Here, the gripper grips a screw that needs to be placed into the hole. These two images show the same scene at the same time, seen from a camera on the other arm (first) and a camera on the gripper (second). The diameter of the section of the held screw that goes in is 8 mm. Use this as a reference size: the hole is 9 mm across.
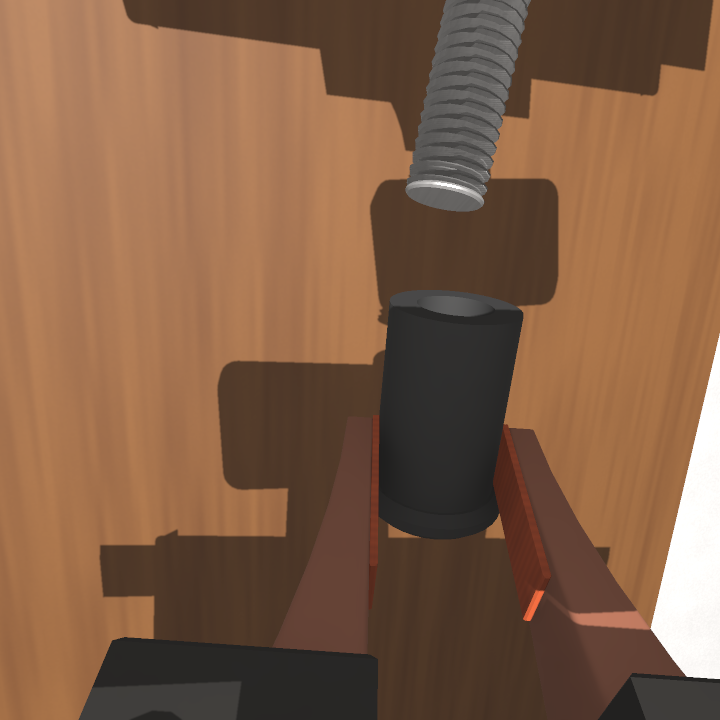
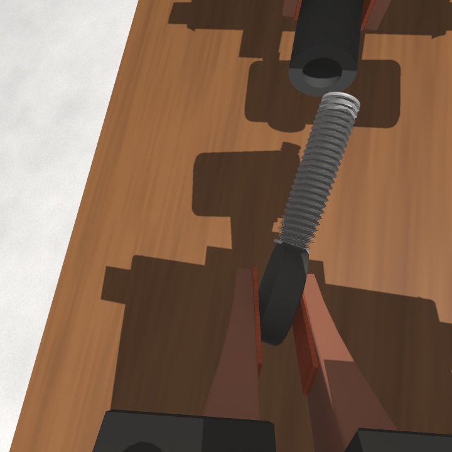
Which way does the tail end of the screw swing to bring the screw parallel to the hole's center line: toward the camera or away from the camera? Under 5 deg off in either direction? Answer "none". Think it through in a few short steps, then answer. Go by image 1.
If it were straight, the screw would be seen about 87° from end-on
It's seen about 105° from end-on
Its tail end leans 105 - 87 = 18° away from the camera, so its leading end points toward the camera
=> toward
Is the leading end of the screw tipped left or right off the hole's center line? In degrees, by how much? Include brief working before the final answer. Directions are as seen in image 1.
Leading end at (443, 199)
10 mm back along its center line: (466, 96)
If it were straight, that would be at (457, 84)
The difference has a component of 9.8 px right
At about 10.85 px/mm, that's 9.8 / 10.85 = 0.9 mm
Its tail end leans asin(0.9 / 10) = 5° that way, so its leading end points left
=> left, 5 deg
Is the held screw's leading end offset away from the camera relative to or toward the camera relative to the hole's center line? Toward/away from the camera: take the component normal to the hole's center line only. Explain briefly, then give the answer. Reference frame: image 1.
Image 1: leading end at (443, 199), hole at (455, 305)
Image 2: leading end at (341, 101), hole at (321, 73)
Let g be the gap along the axis, d the offset away from image 1's camera, and s the offset to the right in image 1
s ≈ -2.7 mm
In image 1 it looks 10.0 mm out along the axis: 0.97 g + 0.24 d + 0.01 s = 10.0
In image 2 it looks 5.0 mm out along the axis: 0.71 g + 0.66 d - 0.23 s = 5.0
Solving: g = 11.8 mm, d = -6.1 mm
=> toward
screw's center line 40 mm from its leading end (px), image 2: (277, 287)
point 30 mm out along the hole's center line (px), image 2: (306, 189)
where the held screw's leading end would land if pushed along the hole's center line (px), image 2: (345, 56)
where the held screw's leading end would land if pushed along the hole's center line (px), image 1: (429, 316)
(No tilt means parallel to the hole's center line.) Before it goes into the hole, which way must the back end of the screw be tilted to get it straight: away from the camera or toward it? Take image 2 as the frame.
The back end must be tilted 15° toward the camera.
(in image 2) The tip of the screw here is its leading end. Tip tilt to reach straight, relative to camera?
15° away from the camera.
